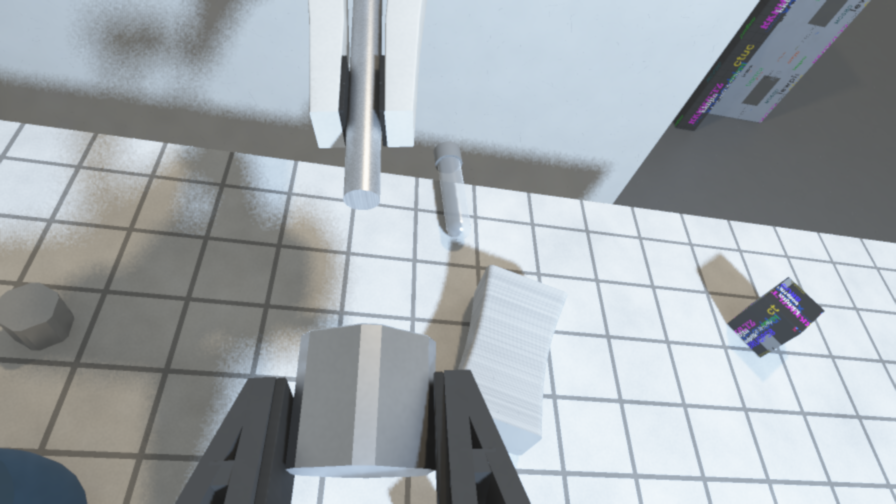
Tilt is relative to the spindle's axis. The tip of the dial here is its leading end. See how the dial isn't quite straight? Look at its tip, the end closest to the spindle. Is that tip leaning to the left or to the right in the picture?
Right
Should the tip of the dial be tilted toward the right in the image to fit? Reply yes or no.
no
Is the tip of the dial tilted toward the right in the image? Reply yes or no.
yes
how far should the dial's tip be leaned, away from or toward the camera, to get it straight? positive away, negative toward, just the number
+1.9°
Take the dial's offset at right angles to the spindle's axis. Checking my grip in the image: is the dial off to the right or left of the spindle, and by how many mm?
Right, 1.8 mm
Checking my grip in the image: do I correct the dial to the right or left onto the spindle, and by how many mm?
Left, 1.8 mm
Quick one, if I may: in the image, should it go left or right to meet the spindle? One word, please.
left
